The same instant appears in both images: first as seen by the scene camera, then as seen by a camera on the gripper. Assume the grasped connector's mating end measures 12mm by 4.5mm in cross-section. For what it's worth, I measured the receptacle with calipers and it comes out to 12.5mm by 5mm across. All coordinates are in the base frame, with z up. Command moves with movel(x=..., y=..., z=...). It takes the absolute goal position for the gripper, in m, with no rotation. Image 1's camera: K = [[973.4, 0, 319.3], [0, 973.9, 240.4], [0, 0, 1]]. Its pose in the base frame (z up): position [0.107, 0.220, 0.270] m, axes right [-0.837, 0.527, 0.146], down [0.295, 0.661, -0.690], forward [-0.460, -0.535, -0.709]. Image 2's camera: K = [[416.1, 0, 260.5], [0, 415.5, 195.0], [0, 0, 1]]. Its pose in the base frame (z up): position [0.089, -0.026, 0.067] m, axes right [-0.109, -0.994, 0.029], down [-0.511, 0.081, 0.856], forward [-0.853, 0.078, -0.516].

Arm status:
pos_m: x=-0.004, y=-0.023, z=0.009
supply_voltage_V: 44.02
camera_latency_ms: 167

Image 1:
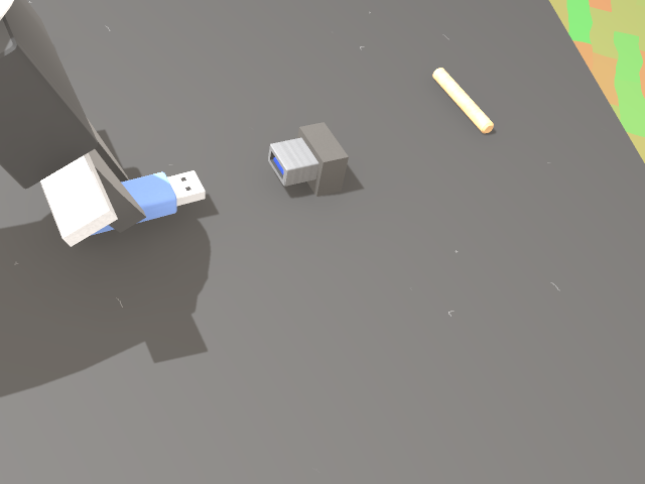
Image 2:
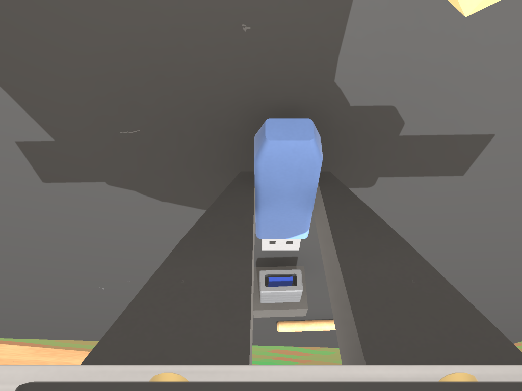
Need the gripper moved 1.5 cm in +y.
movel(x=-0.004, y=-0.008, z=0.009)

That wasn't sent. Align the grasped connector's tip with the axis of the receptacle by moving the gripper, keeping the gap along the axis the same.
movel(x=-0.004, y=-0.025, z=0.009)
